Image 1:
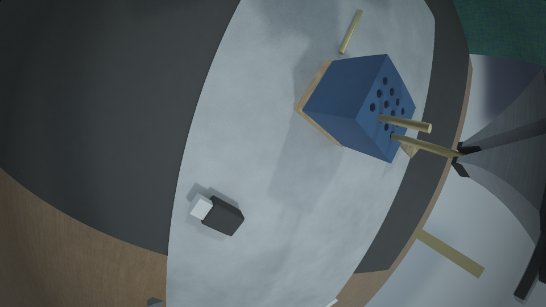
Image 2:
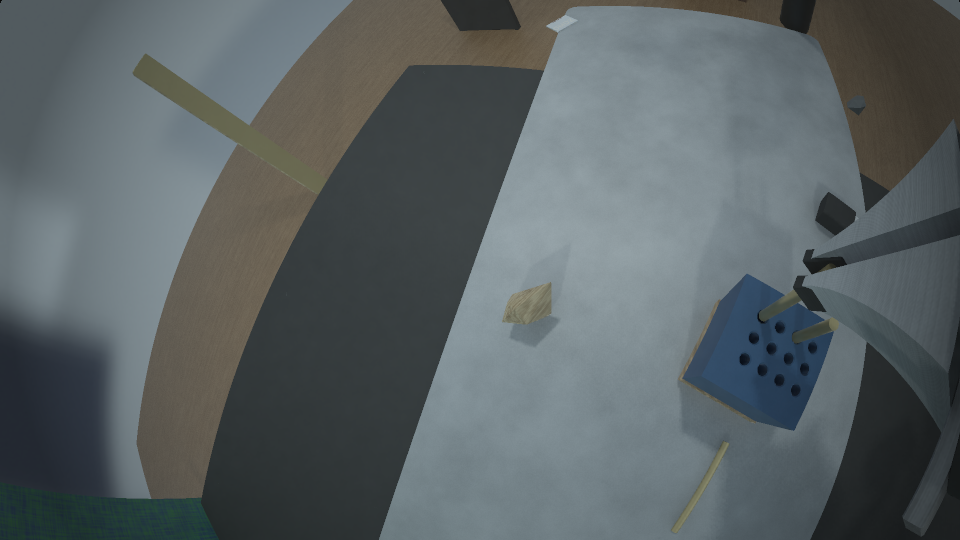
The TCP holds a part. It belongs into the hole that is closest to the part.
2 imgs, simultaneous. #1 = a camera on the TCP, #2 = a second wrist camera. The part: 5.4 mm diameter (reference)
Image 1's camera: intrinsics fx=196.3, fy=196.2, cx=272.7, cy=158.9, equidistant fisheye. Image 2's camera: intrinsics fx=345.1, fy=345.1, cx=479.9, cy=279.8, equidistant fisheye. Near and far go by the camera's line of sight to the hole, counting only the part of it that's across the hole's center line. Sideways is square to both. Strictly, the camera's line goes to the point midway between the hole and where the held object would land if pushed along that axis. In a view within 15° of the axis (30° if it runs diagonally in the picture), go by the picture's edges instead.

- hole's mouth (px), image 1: [392, 135]
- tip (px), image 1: [392, 136]
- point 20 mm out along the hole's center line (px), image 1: [415, 142]
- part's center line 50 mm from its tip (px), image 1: [454, 155]
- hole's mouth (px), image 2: [762, 316]
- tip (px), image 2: [763, 315]
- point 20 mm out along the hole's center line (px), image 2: [778, 307]
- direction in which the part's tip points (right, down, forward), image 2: [0.40, 0.29, 0.87]
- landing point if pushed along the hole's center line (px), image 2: [763, 315]
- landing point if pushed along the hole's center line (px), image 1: [392, 136]

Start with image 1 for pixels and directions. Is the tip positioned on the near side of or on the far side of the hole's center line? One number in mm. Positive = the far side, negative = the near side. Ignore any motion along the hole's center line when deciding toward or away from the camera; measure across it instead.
-0.3

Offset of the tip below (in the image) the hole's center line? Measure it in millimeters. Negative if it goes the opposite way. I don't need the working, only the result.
0.5

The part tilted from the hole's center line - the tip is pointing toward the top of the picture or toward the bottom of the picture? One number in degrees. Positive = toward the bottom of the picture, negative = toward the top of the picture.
0

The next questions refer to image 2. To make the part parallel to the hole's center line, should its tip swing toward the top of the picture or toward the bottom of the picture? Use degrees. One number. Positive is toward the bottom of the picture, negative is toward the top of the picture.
0
